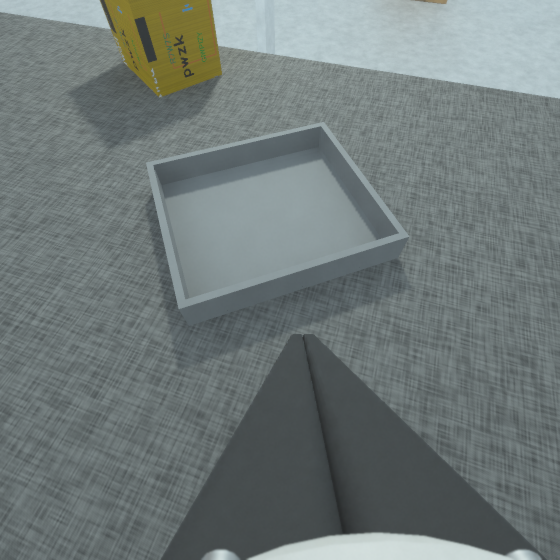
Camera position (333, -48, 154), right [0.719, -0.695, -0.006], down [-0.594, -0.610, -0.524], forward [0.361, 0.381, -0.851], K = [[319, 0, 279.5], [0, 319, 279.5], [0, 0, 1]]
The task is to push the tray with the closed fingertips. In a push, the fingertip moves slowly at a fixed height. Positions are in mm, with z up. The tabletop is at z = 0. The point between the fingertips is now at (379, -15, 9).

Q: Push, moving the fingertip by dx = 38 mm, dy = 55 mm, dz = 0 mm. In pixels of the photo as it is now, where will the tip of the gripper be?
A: (279, 231)

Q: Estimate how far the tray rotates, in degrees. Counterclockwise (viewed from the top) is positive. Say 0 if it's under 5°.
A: 0
